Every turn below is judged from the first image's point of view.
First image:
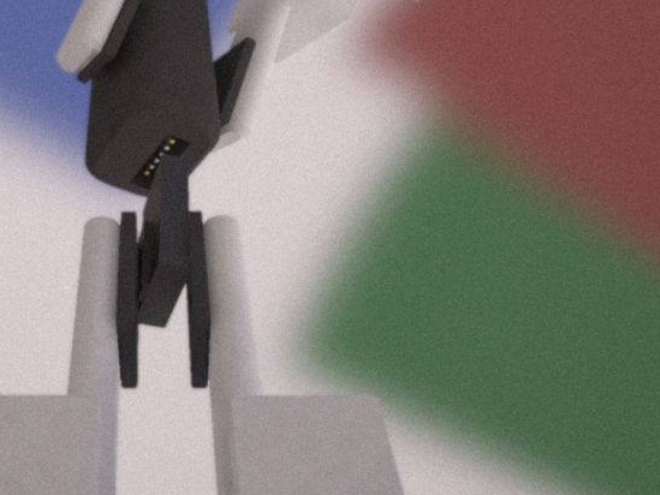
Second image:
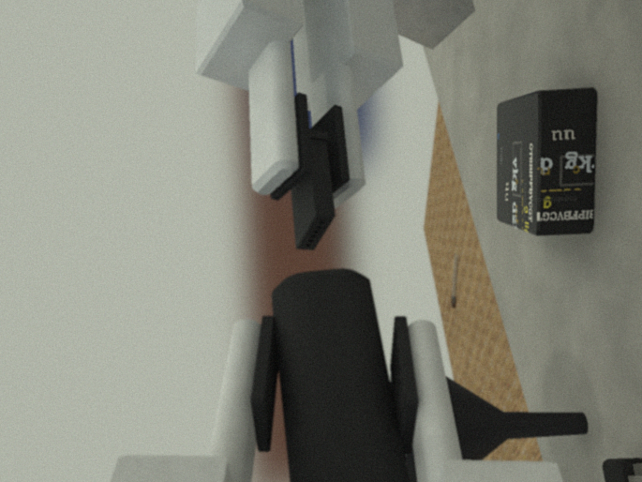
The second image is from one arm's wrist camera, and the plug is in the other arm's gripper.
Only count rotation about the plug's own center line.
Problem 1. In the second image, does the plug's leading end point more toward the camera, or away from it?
toward
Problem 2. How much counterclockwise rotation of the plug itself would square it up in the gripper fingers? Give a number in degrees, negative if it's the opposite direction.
14
